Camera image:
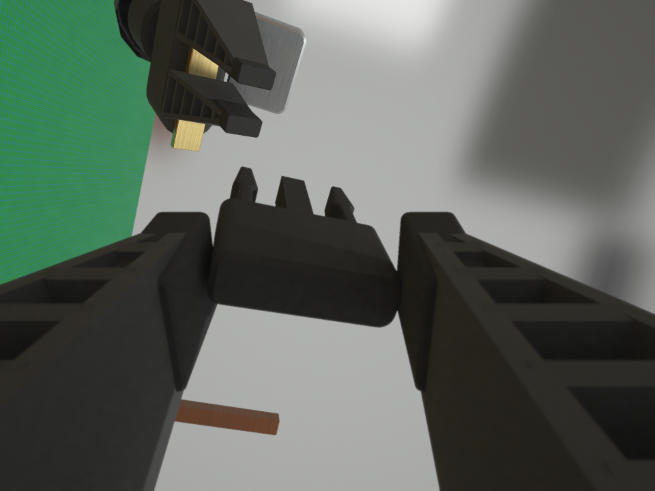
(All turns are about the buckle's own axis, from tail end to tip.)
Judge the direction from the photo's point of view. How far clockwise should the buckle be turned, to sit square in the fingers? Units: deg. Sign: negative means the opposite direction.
-16

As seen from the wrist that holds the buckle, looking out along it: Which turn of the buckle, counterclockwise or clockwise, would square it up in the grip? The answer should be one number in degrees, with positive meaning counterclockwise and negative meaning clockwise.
16
